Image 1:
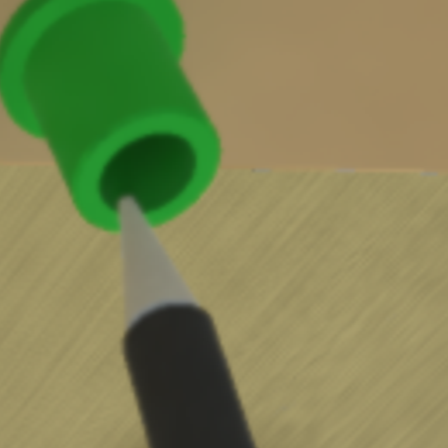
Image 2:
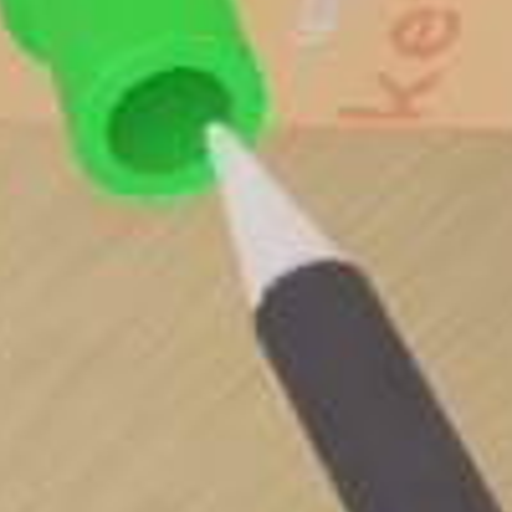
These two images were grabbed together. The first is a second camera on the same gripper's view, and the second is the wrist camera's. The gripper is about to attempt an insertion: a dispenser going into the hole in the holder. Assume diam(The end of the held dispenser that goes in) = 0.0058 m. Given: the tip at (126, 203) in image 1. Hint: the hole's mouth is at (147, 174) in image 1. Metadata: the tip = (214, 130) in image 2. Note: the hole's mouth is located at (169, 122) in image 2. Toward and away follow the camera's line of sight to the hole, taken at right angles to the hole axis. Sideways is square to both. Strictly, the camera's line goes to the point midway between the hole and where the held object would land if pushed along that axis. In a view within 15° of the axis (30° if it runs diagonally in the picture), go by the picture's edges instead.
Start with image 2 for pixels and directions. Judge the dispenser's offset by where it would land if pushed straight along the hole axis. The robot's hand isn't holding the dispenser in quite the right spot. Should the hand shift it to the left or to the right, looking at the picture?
It should shift it to the left.
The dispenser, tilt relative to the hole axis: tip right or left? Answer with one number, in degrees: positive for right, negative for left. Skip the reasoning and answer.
-4.8
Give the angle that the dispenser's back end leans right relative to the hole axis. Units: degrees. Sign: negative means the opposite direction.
+4.8
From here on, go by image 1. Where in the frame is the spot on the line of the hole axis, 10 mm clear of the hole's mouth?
(182, 245)
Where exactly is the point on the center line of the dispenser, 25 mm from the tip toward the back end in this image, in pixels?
(186, 399)
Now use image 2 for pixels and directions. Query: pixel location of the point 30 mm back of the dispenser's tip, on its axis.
(387, 447)
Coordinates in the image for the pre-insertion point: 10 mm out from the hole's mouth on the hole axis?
(202, 218)
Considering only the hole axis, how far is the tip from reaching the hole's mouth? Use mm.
2.5 mm
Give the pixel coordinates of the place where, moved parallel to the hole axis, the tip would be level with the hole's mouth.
(206, 107)
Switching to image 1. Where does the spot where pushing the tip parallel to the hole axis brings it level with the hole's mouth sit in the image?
(118, 186)
